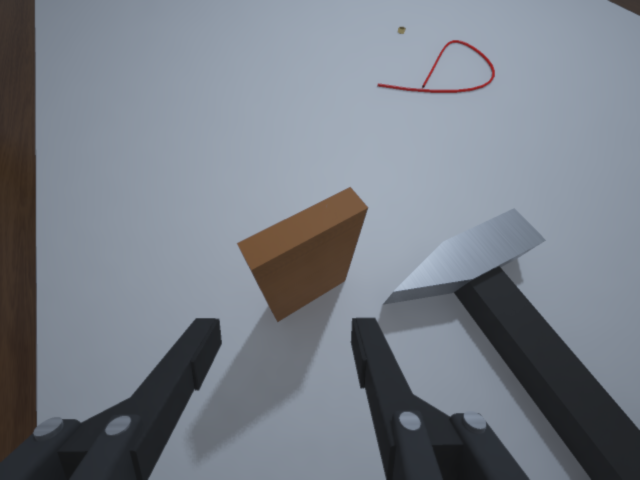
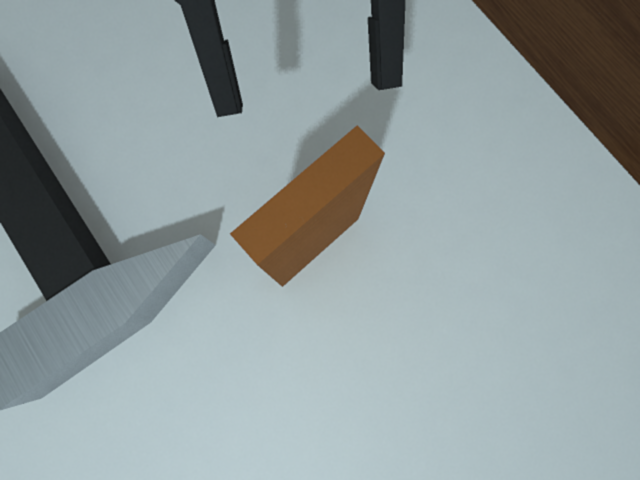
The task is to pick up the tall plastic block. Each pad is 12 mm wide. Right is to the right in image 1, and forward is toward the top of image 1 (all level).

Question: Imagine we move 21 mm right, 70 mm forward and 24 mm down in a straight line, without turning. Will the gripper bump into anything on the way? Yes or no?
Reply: Yes
